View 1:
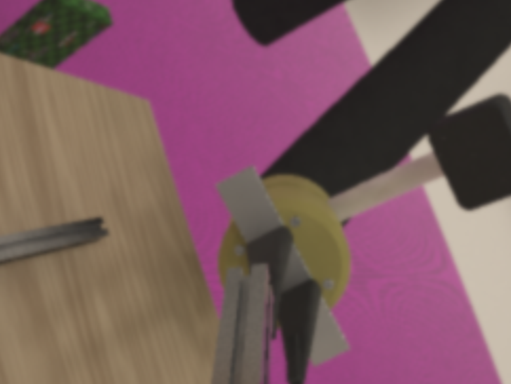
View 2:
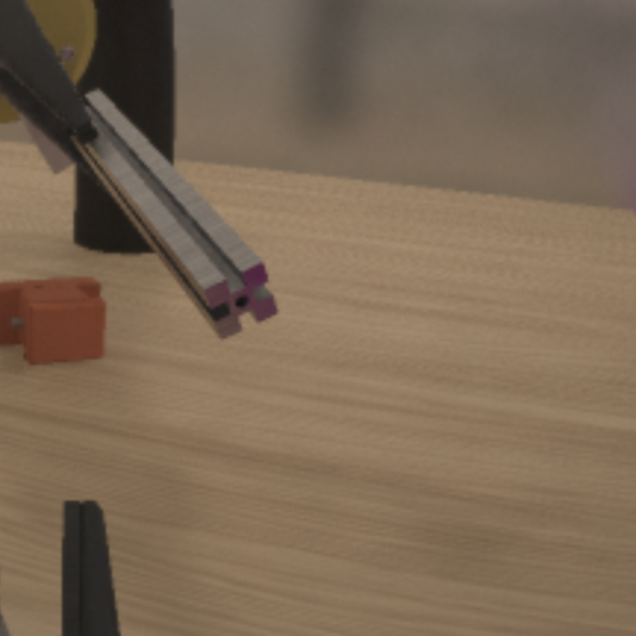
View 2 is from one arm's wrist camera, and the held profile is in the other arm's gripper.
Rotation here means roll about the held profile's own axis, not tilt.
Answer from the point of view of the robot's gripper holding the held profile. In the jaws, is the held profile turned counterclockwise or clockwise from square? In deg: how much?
counterclockwise, 9 degrees
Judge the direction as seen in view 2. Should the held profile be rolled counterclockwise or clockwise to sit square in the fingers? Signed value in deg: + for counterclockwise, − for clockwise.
9
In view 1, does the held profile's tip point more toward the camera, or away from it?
away
